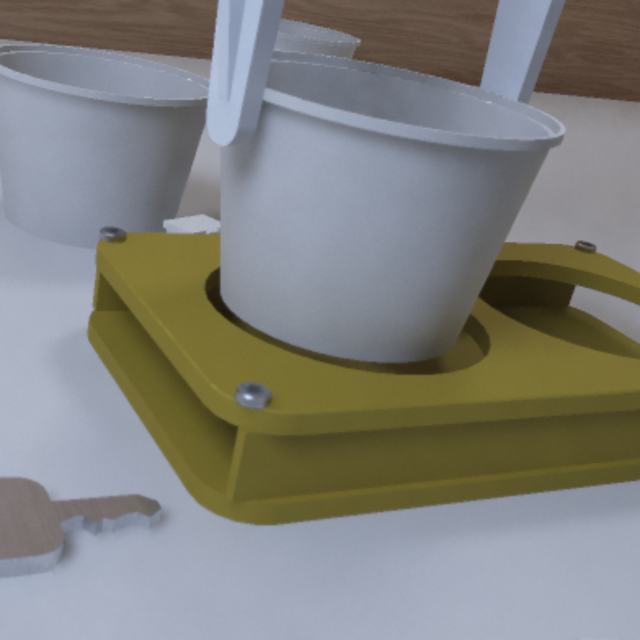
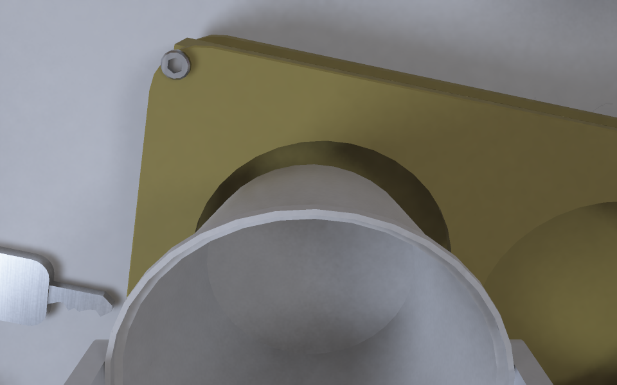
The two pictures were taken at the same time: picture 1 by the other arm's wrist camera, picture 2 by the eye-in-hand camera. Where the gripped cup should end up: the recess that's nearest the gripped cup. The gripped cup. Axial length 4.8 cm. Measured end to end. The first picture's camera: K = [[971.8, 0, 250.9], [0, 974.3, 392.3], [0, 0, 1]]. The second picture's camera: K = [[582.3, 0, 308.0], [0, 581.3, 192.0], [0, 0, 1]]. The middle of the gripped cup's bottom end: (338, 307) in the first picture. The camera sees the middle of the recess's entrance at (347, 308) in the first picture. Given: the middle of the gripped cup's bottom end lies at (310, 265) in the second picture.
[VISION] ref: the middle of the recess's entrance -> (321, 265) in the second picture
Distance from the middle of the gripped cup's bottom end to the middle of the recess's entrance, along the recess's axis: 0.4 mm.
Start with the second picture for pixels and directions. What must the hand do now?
It's lined up and straight, so guide it straight in.
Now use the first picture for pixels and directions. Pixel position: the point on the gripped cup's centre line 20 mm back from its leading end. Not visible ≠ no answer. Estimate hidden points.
(358, 223)
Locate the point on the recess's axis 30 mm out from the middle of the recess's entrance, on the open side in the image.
(378, 179)
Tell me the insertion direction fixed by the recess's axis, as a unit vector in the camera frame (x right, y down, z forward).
[-0.17, 0.88, 0.44]
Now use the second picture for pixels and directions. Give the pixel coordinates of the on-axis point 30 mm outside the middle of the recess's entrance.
(323, 334)
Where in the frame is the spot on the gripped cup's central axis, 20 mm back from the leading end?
(310, 308)
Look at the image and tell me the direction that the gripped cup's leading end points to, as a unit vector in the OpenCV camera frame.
[0.01, -0.36, 0.93]
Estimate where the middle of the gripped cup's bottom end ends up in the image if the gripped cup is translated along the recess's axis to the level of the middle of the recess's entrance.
(310, 265)
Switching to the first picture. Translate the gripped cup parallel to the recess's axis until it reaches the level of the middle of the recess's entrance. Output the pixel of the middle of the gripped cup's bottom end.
(338, 309)
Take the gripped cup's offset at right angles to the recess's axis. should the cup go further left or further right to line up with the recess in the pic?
further right
